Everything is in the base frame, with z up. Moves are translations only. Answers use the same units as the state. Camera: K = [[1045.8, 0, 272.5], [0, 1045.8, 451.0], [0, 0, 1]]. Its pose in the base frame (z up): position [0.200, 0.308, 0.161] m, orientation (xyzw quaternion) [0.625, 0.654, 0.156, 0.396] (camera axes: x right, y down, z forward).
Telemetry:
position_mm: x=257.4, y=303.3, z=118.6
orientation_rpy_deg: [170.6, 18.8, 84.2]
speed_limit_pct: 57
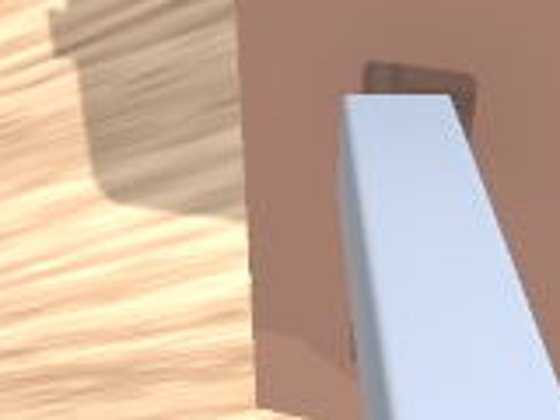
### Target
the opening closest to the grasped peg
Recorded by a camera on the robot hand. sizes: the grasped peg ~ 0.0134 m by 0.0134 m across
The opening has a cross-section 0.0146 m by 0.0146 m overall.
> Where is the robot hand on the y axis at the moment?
303.3

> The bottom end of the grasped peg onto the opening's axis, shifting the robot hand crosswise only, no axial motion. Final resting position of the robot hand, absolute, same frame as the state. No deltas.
x=257.3, y=304.5, z=118.6

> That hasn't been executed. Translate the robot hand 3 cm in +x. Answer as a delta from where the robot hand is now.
x=30.0, y=0.0, z=0.0
